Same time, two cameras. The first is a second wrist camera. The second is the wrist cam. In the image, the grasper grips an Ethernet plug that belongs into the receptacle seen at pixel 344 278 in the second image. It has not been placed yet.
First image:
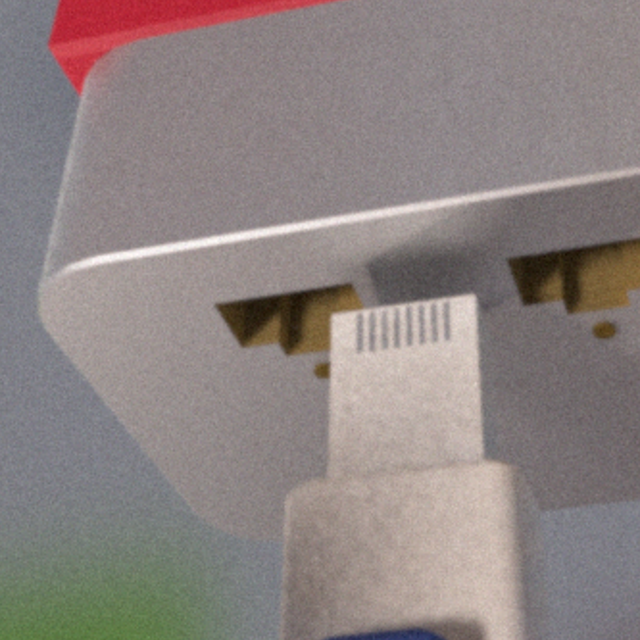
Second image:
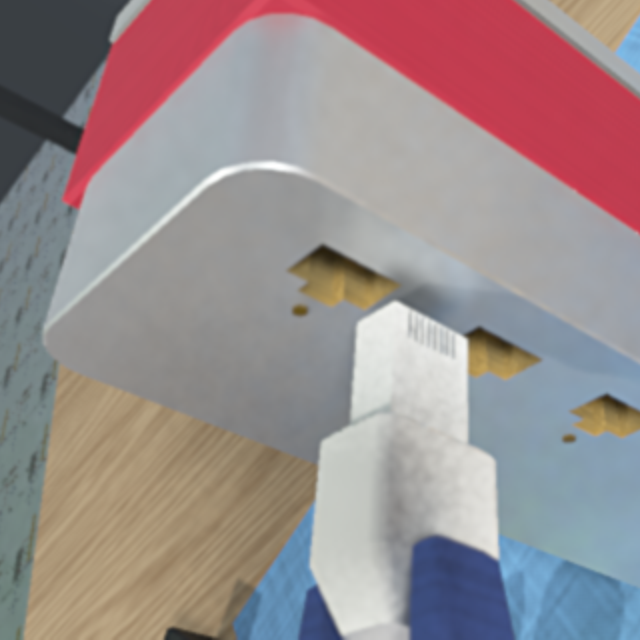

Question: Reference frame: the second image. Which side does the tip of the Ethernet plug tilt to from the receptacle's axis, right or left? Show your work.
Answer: Tip at x=412, y=329
30 mm back along its center line: x=405, y=594
If it were straight, that would be at x=415, y=590
The difference has a component of 9.7 px left
At about 10.21 px/mm, that's 9.7 / 10.21 = 1.0 mm
Its tail end leans asin(1.0 / 30) = 2° that way, so its tip points right
Answer: right
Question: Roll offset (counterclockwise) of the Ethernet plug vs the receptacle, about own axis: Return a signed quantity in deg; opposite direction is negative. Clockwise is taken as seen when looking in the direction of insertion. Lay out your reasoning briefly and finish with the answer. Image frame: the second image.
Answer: Across its tip, its midline runs from x=376, y=310 to x=447, y=347
Matched to the receptacle, that would run from x=375, y=310 to x=447, y=346
So it's rolled about 1° clockwise
Answer: -1
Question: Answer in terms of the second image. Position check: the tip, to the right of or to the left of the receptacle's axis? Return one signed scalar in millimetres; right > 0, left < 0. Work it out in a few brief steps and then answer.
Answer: Tip at x=412, y=329, receptacle at x=344, y=278
Gap along the axis ≈ 2.7 mm
Pushed straight in, it lands at x=412, y=310
Its miss has a component of 68.5 px right
Scale that way ≈ 8.42 px/mm
Offset = 68.5 / 8.42 = 8.1 mm
Answer: 8.1
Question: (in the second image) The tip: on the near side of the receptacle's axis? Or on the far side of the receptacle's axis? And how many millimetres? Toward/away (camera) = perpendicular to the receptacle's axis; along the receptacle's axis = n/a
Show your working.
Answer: The second image: tip at x=412, y=329, receptacle at x=344, y=278
The first image: tip at x=412, y=323, receptacle at x=295, y=316
Let g be the gap along the axis, d the offset away from the second image's camera, and s the offset to the right in the second image
s ≈ 8.1 mm
In the second image it looks 5.7 mm out along the axis: 0.81 g + 0.59 d - 0.03 s = 5.7
In the first image it looks 9.5 mm across the axis (right is positive): 0.87 d + 0.49 s = 9.5
Solving: g = 2.7 mm, d = 6.4 mm
Answer: far side, 6.4 mm
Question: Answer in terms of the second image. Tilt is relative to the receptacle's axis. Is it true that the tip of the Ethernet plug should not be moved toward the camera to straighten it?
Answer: Yes
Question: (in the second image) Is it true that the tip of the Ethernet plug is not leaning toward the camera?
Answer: No
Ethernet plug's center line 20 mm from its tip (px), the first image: x=417, y=568
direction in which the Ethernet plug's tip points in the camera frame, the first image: [-0.01, -0.76, 0.65]
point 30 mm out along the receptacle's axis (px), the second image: x=331, y=536
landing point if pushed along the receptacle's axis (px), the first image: x=412, y=295
